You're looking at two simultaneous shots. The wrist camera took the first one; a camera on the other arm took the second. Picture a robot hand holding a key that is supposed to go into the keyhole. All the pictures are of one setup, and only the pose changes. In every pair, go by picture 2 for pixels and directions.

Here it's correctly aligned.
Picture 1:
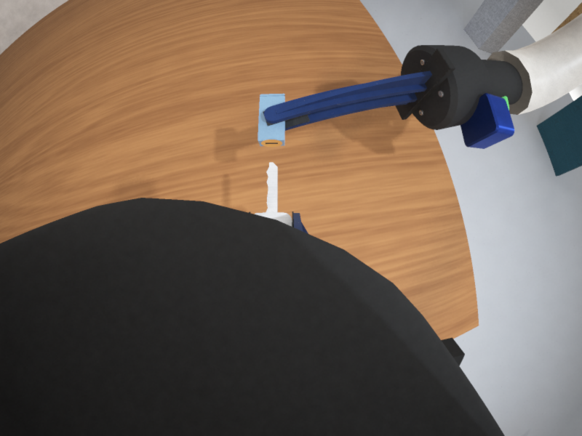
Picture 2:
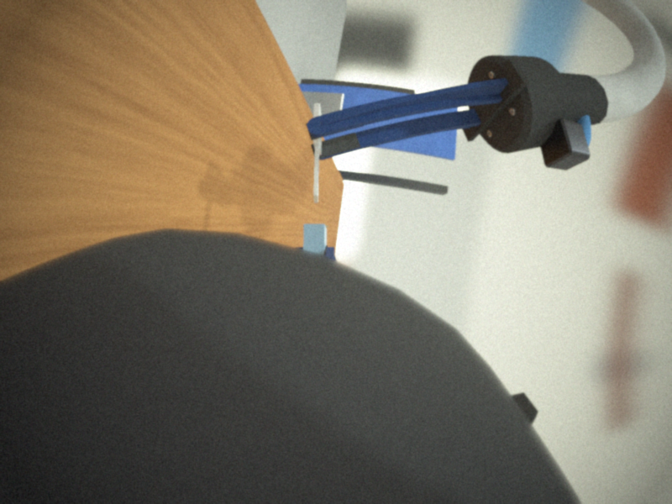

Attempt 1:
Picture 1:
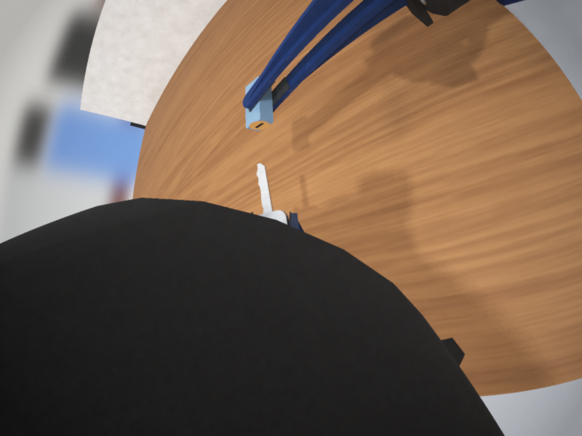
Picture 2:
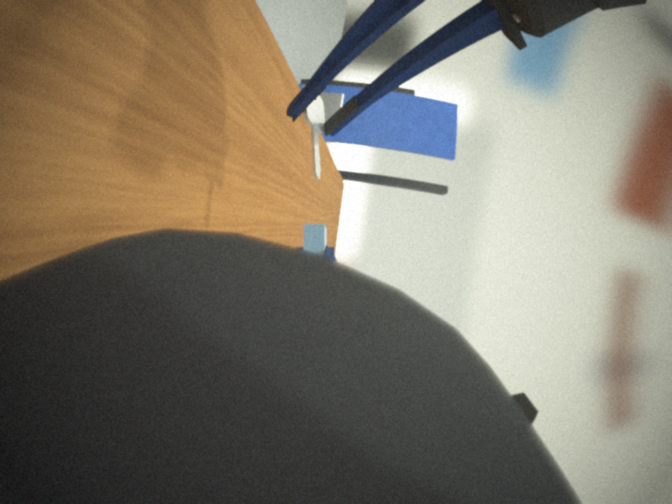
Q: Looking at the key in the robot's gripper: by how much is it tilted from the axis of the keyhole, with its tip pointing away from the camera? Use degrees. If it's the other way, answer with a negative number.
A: 4

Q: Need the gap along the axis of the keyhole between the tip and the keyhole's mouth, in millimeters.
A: 27.8 mm

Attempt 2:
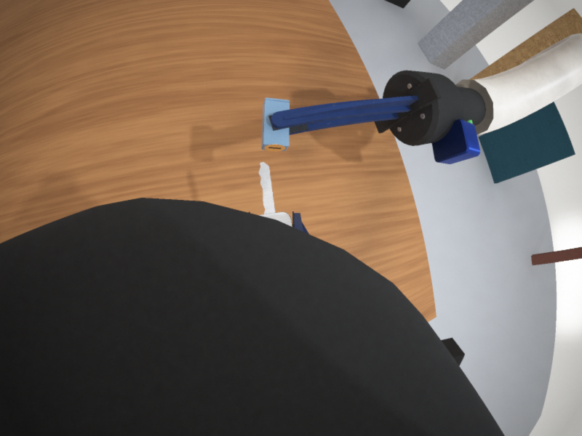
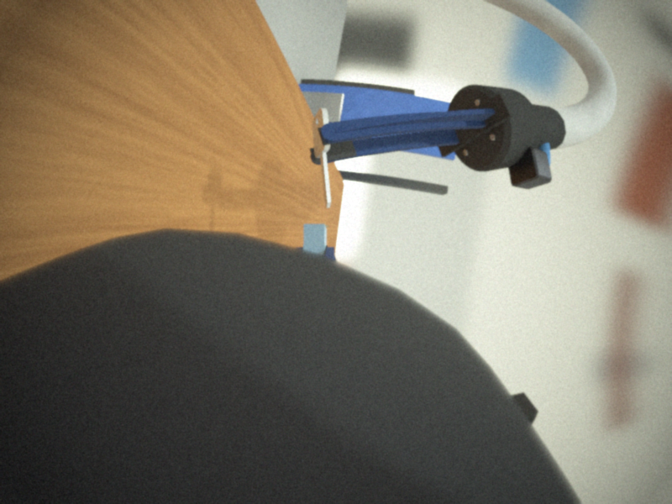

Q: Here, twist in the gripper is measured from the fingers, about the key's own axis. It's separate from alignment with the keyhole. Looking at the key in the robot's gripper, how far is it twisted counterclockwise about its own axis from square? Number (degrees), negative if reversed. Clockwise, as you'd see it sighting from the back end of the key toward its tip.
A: 2

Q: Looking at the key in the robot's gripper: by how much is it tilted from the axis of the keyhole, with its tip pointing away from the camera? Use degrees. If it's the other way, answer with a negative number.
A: 9

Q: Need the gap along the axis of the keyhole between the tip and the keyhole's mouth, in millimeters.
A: 12.7 mm
